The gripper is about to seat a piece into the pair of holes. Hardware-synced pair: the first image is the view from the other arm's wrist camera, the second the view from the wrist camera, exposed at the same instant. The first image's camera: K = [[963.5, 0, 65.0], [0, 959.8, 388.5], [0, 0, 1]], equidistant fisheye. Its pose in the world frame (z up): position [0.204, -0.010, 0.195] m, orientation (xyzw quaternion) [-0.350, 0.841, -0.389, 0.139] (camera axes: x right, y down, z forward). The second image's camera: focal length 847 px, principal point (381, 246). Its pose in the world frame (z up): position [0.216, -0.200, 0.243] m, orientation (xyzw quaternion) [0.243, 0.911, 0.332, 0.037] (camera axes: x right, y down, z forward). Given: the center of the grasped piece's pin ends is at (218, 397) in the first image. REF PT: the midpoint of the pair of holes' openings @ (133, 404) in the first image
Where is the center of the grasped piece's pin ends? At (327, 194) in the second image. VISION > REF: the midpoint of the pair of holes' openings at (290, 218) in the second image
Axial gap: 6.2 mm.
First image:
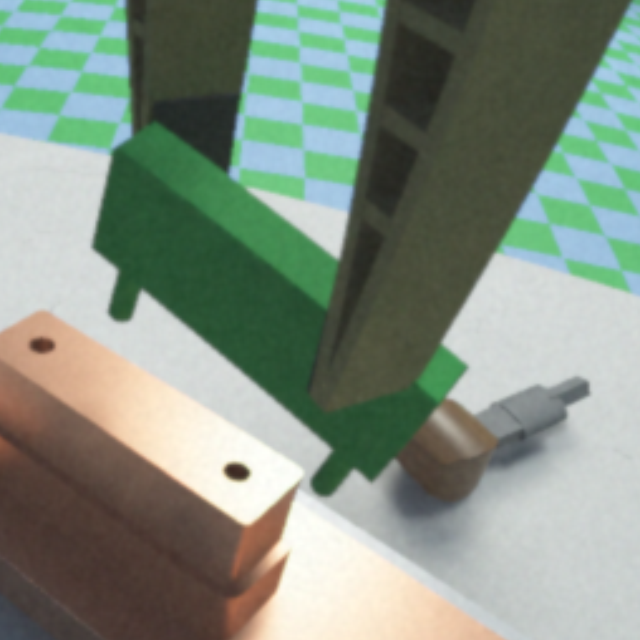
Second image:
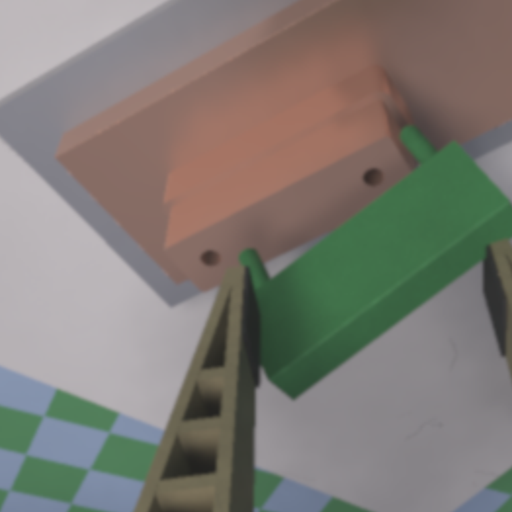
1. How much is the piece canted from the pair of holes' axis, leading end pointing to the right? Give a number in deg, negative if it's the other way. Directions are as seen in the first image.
-8

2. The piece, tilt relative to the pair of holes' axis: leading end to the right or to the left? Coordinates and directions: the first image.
Left

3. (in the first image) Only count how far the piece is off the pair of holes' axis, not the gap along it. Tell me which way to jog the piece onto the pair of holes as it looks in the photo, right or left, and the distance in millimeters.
Left, 13.2 millimeters

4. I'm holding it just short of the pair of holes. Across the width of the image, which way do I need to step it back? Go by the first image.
To the left.

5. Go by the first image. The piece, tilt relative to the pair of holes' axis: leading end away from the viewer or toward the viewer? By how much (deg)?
Away, 16°

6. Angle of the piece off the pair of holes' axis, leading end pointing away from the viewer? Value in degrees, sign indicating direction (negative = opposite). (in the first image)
+16

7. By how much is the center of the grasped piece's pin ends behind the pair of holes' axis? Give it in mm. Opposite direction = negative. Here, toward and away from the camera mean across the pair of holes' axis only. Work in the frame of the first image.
-2.4

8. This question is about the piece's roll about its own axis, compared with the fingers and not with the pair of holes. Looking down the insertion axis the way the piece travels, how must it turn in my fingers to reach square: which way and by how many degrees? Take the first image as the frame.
Clockwise, 25 degrees

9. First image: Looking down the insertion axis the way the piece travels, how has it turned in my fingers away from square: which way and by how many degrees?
Counterclockwise, 25 degrees

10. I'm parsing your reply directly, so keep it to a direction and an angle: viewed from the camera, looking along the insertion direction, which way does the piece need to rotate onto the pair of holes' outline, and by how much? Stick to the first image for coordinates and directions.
clockwise 2°
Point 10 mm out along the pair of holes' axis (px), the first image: (139, 357)
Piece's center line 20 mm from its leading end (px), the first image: (254, 324)
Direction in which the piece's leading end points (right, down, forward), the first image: [-0.12, 0.52, 0.85]
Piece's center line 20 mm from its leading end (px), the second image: (363, 250)
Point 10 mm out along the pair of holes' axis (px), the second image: (290, 246)
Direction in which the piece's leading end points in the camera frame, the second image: [-0.40, -0.58, 0.71]
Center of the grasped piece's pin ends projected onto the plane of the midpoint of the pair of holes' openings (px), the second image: (326, 177)
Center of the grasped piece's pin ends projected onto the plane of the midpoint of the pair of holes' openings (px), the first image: (213, 426)

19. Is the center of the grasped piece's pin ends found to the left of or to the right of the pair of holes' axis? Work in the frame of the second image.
Right

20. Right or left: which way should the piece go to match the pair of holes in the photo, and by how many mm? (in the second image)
Left, 8.2 mm

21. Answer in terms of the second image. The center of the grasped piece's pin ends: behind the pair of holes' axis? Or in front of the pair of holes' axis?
In front
